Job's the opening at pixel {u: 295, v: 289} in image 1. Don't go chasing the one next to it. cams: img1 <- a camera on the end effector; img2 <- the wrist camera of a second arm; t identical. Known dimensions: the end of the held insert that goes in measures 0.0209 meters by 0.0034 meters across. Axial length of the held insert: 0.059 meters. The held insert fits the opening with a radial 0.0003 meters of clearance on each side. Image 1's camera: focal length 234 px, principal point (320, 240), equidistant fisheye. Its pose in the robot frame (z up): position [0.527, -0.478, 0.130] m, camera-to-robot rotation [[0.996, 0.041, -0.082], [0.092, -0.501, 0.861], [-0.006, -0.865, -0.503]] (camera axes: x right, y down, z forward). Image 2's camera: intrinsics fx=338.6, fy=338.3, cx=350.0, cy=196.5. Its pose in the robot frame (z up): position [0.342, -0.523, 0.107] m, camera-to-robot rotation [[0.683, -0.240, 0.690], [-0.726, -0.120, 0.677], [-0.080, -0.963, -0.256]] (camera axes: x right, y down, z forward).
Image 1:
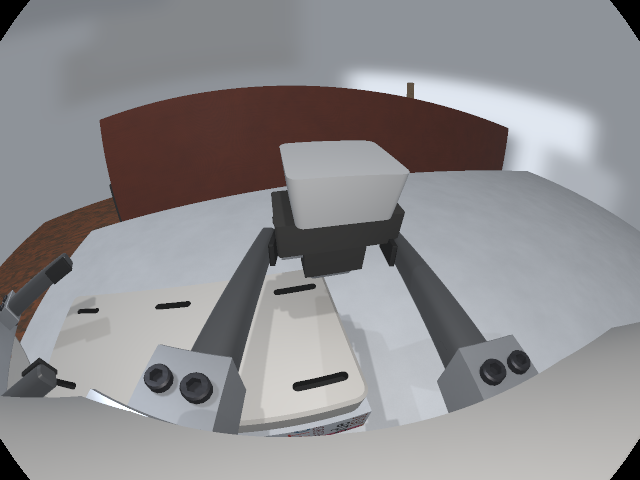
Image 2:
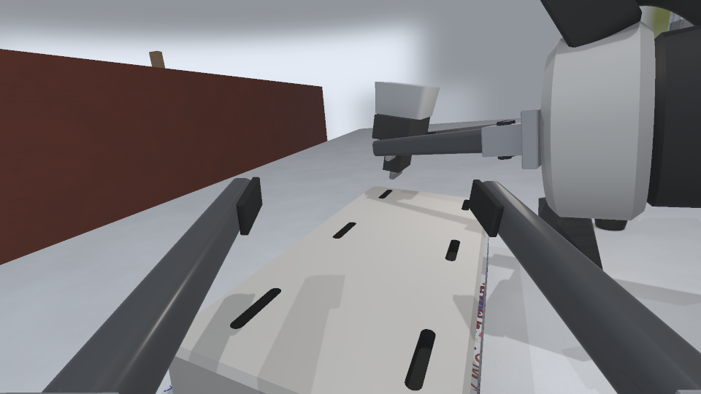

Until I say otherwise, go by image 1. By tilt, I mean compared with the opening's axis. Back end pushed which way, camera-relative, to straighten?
Away from the camera.
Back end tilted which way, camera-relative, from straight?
Toward the camera.
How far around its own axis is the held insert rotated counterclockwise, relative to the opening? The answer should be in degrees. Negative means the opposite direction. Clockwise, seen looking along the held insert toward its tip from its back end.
-2
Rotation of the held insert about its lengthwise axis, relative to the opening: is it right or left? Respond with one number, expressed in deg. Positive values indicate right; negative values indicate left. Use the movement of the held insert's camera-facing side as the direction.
-2
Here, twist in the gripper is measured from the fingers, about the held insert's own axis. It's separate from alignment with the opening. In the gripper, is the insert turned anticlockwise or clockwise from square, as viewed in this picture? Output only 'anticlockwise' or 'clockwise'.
anticlockwise
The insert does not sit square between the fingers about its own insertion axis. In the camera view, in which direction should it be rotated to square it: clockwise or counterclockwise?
Clockwise
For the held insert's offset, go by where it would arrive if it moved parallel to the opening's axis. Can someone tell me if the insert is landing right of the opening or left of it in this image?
It's landing right of it.
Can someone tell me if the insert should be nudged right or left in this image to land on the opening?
It should be nudged left.
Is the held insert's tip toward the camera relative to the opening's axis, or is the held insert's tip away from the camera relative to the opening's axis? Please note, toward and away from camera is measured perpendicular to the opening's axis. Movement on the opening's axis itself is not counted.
away
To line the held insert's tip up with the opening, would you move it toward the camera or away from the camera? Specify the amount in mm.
toward, 3.1 mm
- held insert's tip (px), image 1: (330, 273)
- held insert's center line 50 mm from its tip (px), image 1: (338, 177)
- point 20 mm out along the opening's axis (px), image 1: (292, 258)
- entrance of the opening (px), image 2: (385, 193)
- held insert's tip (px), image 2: (395, 175)
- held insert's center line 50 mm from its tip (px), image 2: (406, 98)
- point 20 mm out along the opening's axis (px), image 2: (387, 162)
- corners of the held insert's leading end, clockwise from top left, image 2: (388, 178), (397, 172), (402, 173), (393, 179)
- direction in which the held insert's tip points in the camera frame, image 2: [-0.09, 0.93, 0.35]
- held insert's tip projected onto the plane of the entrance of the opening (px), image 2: (395, 187)
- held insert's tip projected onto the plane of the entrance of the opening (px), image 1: (329, 284)
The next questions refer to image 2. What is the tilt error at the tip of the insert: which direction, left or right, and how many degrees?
Left, 4°
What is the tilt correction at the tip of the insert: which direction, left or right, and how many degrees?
Right, 4°
